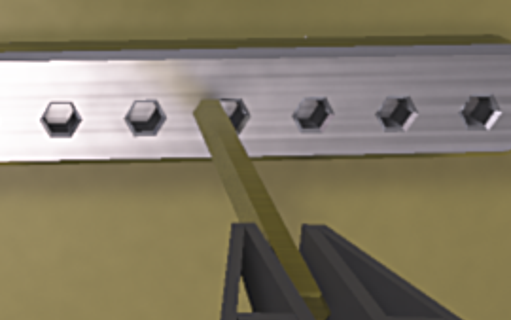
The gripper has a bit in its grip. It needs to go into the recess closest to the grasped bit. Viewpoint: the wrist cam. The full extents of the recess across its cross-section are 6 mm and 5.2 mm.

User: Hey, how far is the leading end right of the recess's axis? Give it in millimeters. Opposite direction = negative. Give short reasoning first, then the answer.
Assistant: Leading end at (209, 112), recess at (229, 116)
Gap along the axis ≈ 0.3 mm
Pushed straight in, it lands at (208, 112)
Its miss has a component of 21.2 px left
Scale that way ≈ 5.91 px/mm
Offset = 21.2 / 5.91 = 3.6 mm
Final answer: -3.6
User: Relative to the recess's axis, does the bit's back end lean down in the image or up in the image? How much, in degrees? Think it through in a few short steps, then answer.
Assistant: Leading end at (209, 112)
50 mm back along its center line: (268, 236)
If it were straight, that would be at (298, 224)
The difference has a component of 11.7 px down in the image
At about 7.48 px/mm, that's 11.7 / 7.48 = 1.6 mm
Its back end leans asin(1.6 / 50) = 2° that way, so its leading end points up in the image
Final answer: down, 2 degrees
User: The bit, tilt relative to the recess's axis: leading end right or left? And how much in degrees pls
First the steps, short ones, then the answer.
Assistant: Leading end at (209, 112)
50 mm back along its center line: (268, 236)
If it were straight, that would be at (298, 224)
The difference has a component of 28.4 px left
At about 7.96 px/mm, that's 28.4 / 7.96 = 3.6 mm
Its back end leans asin(3.6 / 50) = 4° that way, so its leading end points right
Final answer: right, 4 degrees
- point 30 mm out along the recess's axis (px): (279, 176)
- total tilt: 4 degrees
